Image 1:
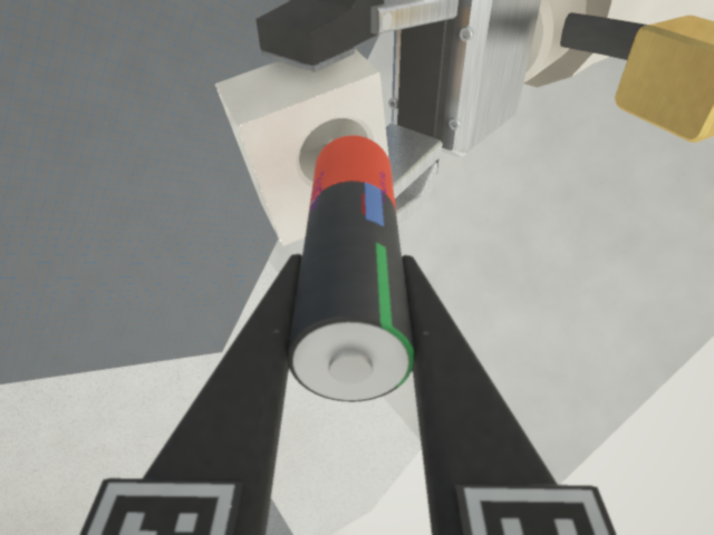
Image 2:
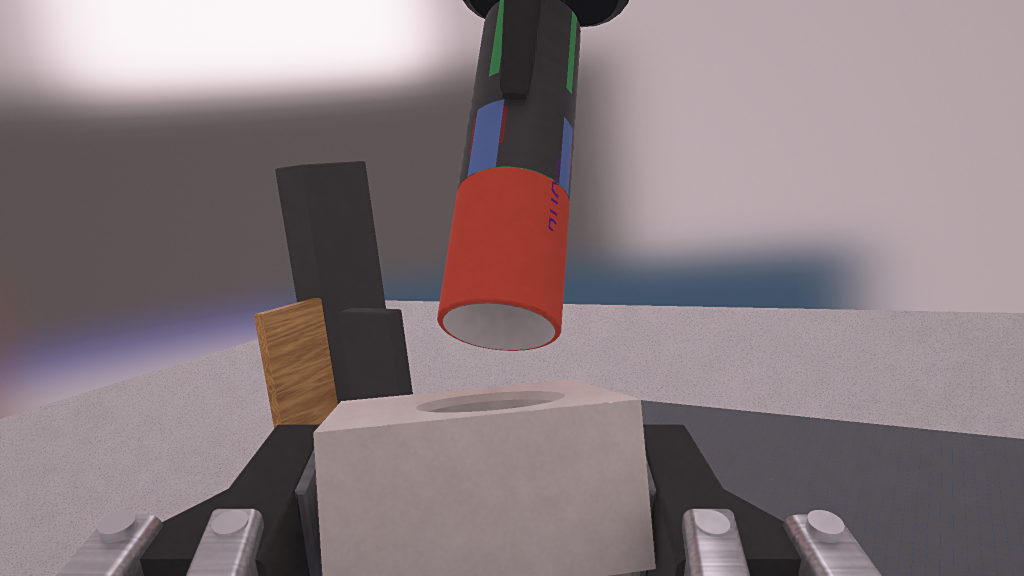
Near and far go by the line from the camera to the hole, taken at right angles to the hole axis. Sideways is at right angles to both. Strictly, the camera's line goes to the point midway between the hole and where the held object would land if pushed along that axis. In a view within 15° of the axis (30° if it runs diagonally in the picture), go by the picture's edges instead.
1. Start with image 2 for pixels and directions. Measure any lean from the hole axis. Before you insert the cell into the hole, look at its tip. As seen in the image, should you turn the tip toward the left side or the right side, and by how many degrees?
The right side, 10 degrees
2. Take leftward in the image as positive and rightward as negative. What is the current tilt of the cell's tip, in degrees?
10°
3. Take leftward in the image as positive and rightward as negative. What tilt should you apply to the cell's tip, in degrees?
-10°
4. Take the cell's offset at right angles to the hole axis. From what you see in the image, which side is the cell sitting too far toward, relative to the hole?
The right
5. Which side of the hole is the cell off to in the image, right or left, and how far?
Right, 2 mm
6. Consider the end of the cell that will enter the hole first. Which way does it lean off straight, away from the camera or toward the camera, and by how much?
Toward the camera, 24°
